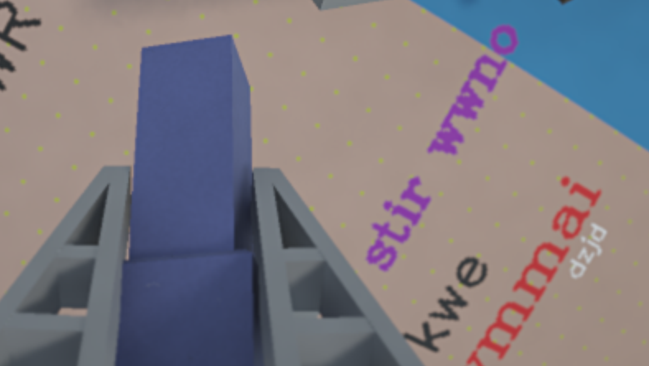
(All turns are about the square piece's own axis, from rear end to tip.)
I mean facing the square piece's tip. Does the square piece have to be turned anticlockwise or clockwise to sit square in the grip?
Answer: anticlockwise

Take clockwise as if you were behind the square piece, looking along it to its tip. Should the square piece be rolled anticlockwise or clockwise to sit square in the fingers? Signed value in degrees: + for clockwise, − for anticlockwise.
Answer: 15

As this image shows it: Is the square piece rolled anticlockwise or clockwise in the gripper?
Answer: anticlockwise
